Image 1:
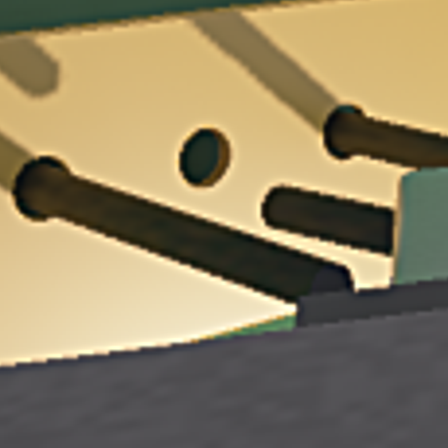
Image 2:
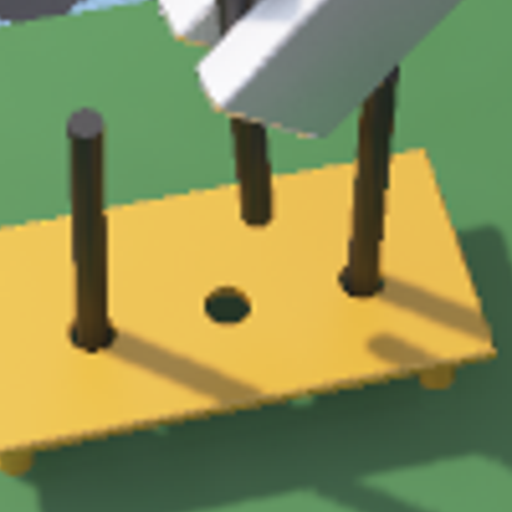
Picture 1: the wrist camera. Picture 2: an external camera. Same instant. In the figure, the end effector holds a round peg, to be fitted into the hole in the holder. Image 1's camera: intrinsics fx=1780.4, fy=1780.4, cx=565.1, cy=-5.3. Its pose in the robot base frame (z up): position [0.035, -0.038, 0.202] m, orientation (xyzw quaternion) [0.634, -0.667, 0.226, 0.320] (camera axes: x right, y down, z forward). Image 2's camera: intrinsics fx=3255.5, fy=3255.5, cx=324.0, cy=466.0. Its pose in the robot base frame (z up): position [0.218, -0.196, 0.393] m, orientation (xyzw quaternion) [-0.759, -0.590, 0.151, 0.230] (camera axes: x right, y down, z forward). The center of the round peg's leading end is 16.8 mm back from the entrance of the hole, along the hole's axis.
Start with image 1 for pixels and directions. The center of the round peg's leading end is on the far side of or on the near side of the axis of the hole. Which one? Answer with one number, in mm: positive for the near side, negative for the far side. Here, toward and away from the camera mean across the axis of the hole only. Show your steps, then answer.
Image 1: leading end at (278, 206), hole at (205, 158)
Image 2: leading end at (258, 214), hole at (228, 305)
Let g be the gap along the axis, d the offset away from image 1's camera, and s the offset downward in image 1
s ≈ 2.4 mm
In image 1 it looks 7.5 mm out along the axis: 0.59 g + 0.81 d - 0.01 s = 7.5
In image 2 it looks 3.2 mm across the axis (right is positive): -0.99 d + 0.14 s = 3.2
Solving: g = 16.7 mm, d = -2.9 mm
Answer: 2.9
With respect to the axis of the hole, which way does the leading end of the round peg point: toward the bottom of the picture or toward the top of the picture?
Down
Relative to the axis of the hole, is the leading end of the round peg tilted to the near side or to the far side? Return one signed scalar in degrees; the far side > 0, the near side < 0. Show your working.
Leading end at (278, 206)
10 mm back along its center line: (356, 224)
If it were straight, that would be at (348, 228)
The difference has a component of 6.9 px to the far side
At about 8.81 px/mm, that's 6.9 / 8.81 = 0.8 mm
Its tail end leans asin(0.8 / 10) = 5° that way, so its leading end points to the near side
Answer: -5
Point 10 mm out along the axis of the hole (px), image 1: (266, 175)
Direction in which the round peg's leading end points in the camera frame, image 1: [-0.77, -0.08, 0.63]
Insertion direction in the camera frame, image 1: [-0.71, -0.10, 0.69]
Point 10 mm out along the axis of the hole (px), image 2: (229, 259)
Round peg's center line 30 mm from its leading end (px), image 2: (241, 65)
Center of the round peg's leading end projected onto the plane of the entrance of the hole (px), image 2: (254, 293)
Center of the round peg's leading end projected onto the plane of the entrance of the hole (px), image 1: (173, 174)
